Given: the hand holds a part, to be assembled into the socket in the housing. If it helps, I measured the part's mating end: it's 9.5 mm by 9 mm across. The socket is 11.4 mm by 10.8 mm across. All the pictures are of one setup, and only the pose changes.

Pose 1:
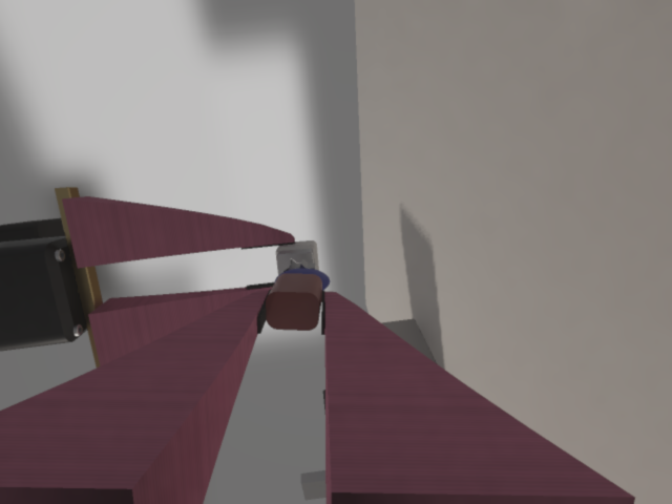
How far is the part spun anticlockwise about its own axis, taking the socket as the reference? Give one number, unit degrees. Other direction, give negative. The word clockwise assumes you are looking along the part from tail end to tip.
-6
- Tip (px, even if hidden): (306, 268)
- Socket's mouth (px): (296, 270)

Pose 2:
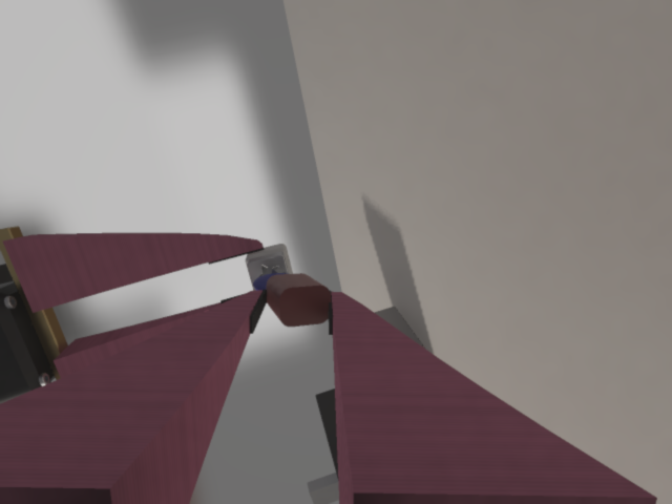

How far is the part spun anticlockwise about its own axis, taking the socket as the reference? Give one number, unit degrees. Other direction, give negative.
-14
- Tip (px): (270, 274)
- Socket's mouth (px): (269, 276)

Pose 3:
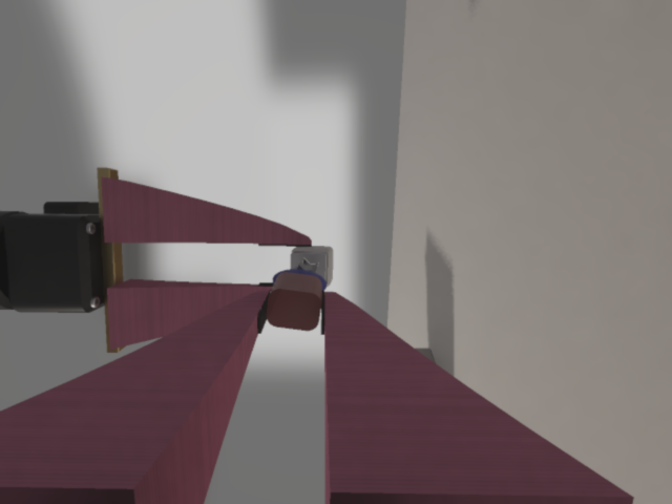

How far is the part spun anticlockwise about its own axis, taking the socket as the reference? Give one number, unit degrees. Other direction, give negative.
-7
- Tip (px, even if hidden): (302, 269)
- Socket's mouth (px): (307, 270)

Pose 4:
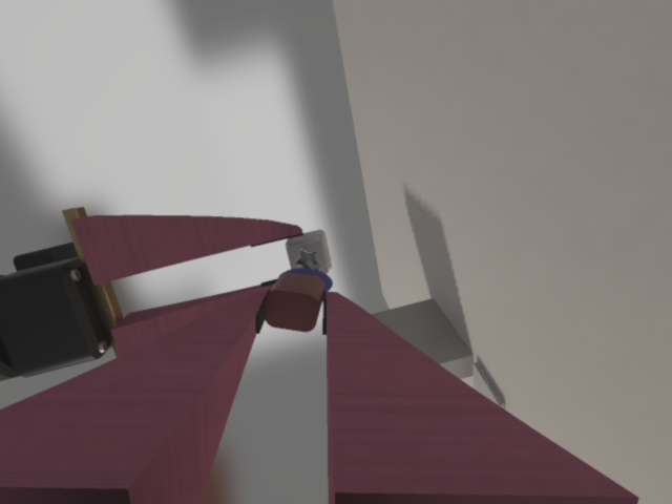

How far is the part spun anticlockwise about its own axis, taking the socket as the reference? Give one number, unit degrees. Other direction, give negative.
-19
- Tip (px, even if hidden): (311, 268)
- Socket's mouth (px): (307, 260)

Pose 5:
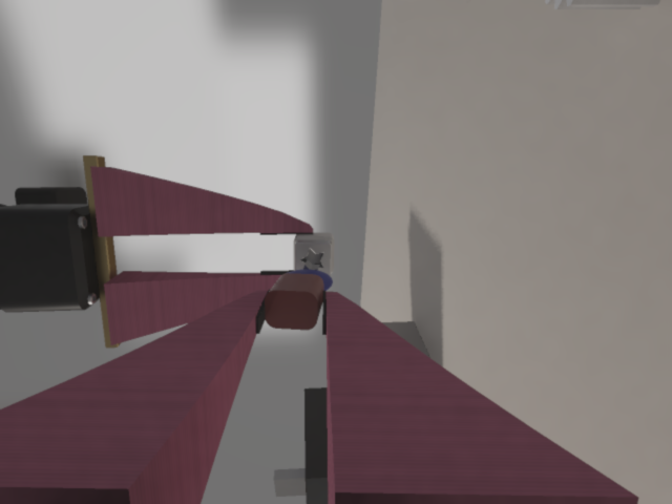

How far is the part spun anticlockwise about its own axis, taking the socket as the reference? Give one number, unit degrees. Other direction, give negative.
0
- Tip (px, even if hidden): (311, 269)
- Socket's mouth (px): (313, 260)

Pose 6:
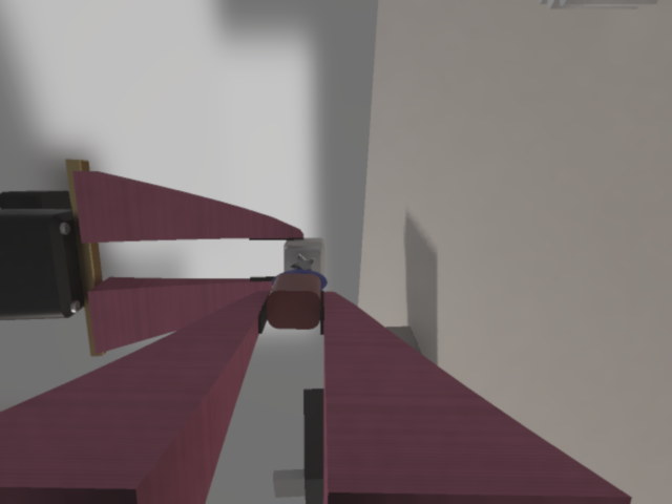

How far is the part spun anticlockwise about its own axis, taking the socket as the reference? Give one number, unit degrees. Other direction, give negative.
0
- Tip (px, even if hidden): (302, 269)
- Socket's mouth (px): (303, 266)

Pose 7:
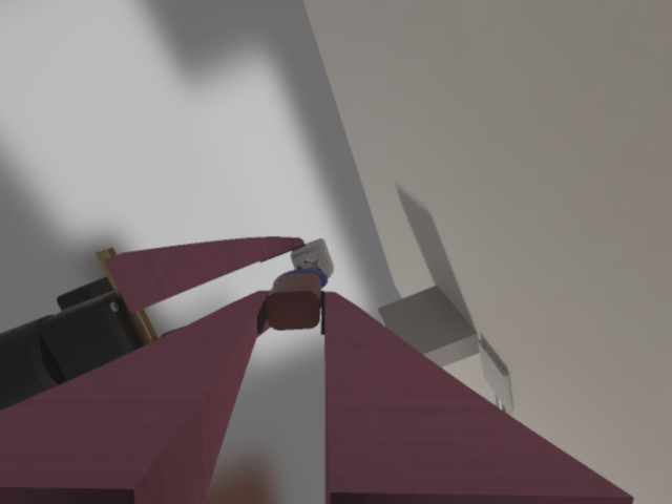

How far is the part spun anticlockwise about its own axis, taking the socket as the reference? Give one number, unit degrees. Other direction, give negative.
-16
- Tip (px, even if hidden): (304, 268)
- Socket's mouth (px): (311, 268)

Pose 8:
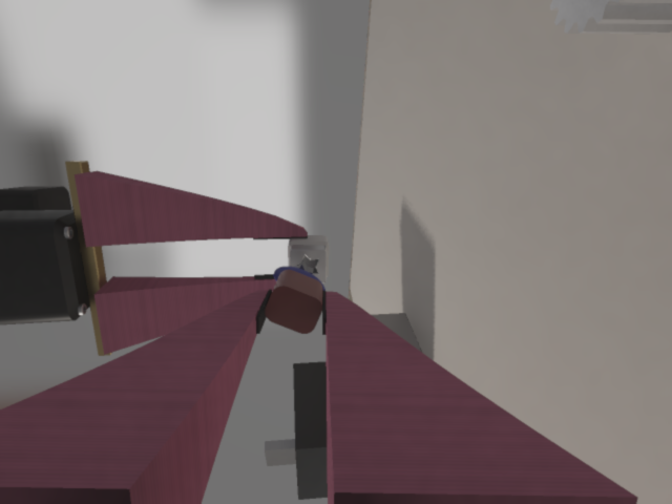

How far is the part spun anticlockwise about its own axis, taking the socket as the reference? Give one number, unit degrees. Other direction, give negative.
-22
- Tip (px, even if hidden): (302, 269)
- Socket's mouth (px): (308, 266)
